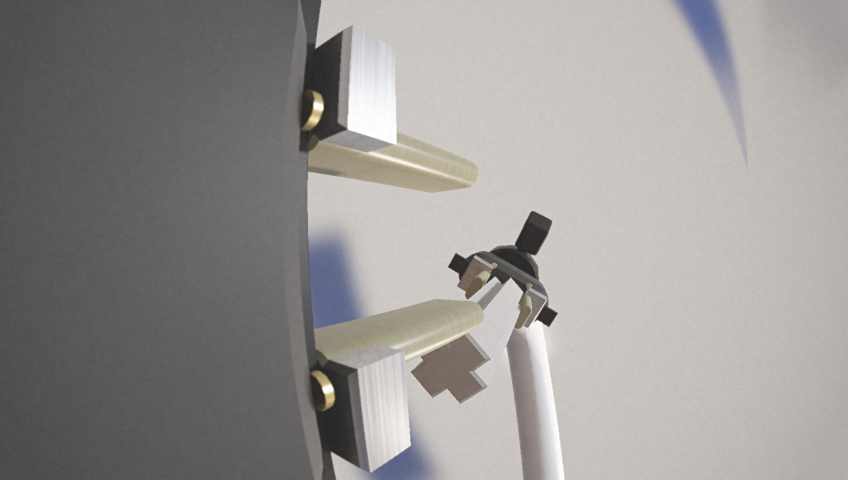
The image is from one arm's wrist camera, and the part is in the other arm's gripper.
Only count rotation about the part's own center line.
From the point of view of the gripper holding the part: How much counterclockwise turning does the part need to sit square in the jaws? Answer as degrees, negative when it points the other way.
-19

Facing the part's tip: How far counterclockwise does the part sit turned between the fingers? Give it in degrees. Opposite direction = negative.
-19
